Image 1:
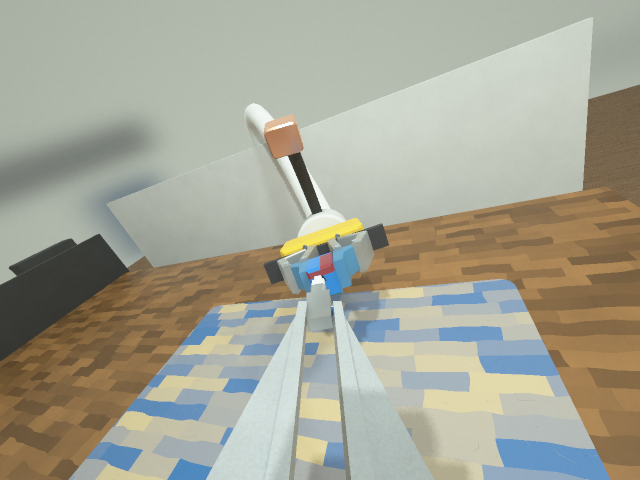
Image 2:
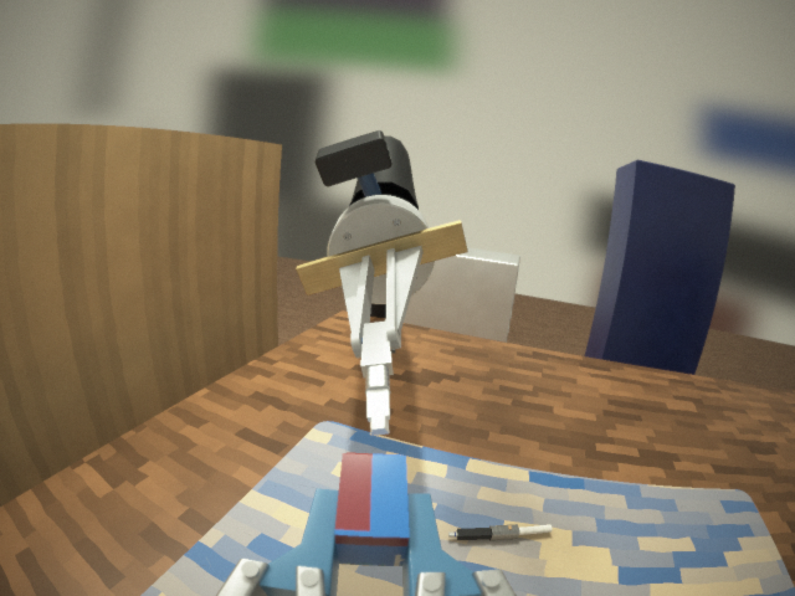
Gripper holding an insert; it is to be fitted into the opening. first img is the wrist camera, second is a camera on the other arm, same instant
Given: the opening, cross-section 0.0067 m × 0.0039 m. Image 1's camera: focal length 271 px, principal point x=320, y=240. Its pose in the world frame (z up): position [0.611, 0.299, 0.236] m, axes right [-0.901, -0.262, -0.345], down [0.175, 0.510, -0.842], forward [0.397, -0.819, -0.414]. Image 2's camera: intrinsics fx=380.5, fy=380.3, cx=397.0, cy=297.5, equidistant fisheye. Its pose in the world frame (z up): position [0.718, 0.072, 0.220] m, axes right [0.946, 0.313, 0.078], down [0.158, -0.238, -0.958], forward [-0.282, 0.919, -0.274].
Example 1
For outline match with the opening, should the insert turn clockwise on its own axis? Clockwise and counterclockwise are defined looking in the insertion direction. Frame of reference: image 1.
no
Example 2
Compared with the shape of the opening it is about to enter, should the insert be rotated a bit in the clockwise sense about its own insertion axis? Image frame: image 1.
No
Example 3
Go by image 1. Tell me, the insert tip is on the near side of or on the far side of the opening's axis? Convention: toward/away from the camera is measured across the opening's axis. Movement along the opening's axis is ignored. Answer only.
near side
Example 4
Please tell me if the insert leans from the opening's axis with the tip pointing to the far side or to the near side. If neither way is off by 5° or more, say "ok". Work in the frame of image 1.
ok
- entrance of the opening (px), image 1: x=320, y=279
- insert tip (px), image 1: x=318, y=278
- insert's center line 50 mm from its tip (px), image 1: x=319, y=312
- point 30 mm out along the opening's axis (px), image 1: x=319, y=297
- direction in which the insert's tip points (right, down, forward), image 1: [-0.02, -0.17, 0.98]
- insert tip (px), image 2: x=379, y=431
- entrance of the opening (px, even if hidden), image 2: x=378, y=465
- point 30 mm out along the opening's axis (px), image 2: x=380, y=400
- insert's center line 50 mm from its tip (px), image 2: x=376, y=341
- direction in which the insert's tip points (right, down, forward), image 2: [0.06, 0.51, -0.86]
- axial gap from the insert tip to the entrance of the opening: 10.7 mm
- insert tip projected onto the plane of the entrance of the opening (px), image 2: x=378, y=457
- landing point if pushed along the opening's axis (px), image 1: x=318, y=273
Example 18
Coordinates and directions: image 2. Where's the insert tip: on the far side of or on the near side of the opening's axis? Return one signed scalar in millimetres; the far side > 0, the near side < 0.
-4.8
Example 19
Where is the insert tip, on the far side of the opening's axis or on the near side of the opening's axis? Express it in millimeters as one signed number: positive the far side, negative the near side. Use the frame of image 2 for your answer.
-4.8
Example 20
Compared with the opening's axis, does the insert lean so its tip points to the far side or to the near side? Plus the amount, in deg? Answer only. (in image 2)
far side, 1°
